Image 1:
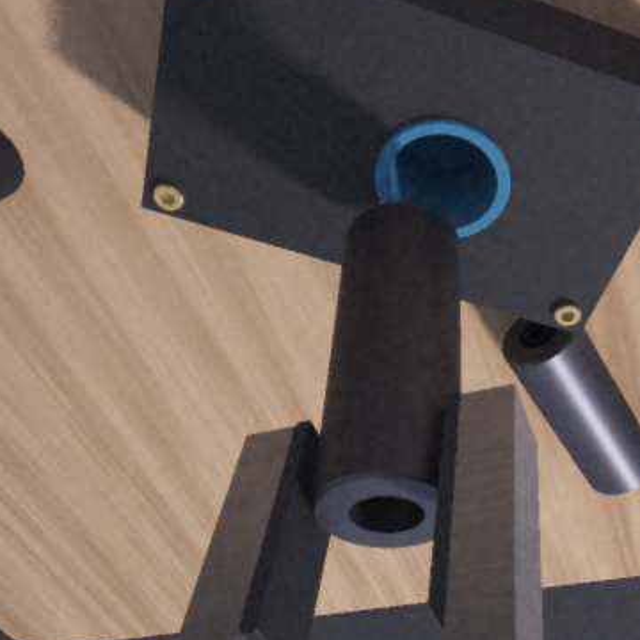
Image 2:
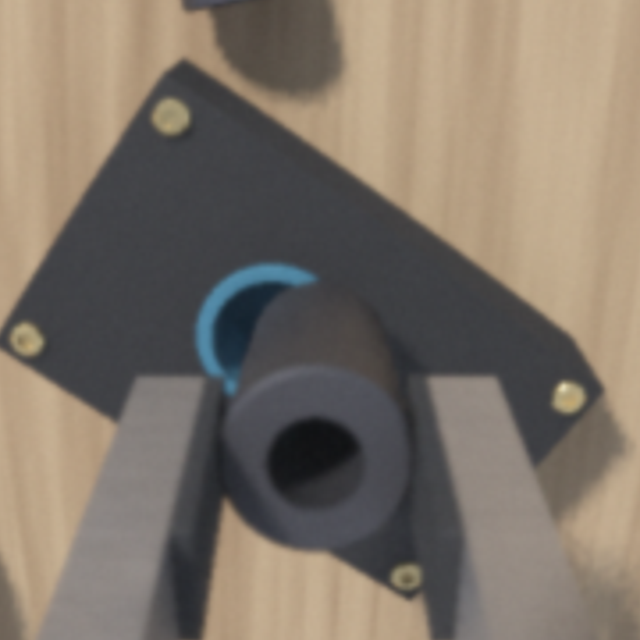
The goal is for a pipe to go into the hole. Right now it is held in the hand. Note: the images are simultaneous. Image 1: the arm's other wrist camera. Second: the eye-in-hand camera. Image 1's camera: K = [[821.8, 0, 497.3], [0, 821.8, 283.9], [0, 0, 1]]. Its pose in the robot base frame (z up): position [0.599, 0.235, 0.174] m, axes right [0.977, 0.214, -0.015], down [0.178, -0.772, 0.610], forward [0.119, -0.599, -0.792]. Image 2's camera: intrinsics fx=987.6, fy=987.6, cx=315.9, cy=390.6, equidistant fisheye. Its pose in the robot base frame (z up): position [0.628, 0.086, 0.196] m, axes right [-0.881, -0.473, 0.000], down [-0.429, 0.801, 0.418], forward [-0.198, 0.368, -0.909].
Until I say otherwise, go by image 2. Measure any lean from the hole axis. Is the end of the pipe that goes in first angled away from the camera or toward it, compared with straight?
away
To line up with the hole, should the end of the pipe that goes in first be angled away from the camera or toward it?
toward
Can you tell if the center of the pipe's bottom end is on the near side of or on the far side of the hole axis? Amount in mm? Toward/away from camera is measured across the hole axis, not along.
5 mm to the near side
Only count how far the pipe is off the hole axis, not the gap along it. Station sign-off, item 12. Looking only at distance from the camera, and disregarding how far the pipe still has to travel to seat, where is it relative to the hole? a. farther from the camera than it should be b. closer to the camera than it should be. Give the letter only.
b
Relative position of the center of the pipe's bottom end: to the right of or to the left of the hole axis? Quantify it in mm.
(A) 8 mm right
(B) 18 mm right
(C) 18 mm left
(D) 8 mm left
A
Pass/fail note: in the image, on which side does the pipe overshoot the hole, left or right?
Right
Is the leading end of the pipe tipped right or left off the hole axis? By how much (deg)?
1° right
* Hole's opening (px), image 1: (442, 183)
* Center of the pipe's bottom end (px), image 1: (402, 245)
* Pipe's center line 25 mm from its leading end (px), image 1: (397, 344)
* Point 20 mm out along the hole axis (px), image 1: (435, 239)
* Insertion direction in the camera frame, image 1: [0.01, -0.61, 0.79]
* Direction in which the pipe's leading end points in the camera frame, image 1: [-0.04, -0.72, 0.69]
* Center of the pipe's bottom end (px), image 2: (320, 346)
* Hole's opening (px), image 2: (272, 339)
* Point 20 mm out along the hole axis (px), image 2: (267, 385)
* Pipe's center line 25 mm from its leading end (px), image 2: (318, 386)
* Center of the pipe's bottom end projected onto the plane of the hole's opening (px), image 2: (319, 318)
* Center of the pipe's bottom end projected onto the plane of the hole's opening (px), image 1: (409, 209)
